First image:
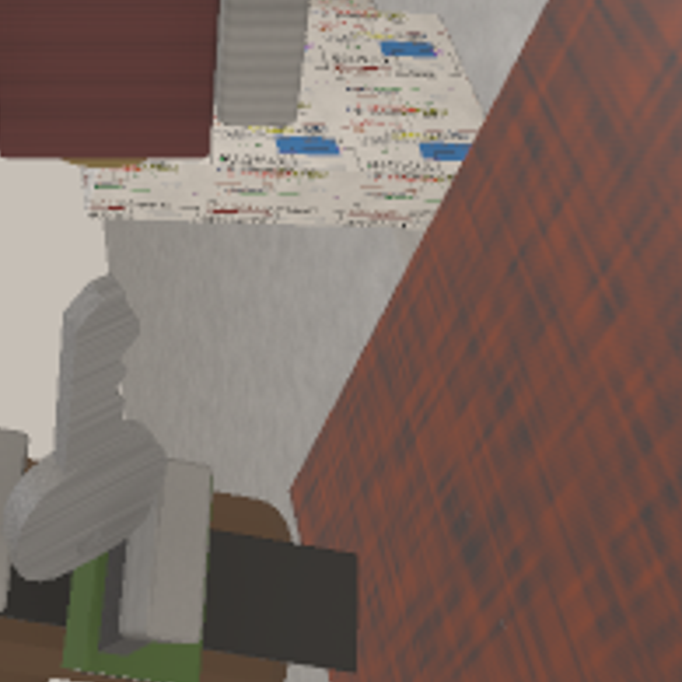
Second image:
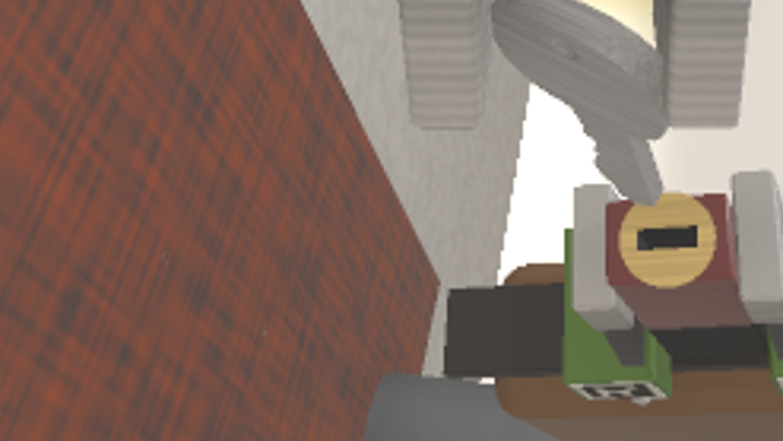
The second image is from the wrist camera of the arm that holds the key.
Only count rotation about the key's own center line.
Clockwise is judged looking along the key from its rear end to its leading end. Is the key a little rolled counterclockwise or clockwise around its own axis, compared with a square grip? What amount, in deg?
clockwise, 32°
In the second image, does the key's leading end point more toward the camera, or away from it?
away
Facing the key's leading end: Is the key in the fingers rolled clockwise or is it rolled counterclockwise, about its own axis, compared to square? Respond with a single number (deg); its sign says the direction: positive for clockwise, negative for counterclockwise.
-32
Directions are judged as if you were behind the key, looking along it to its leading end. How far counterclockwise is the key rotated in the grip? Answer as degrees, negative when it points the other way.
-32
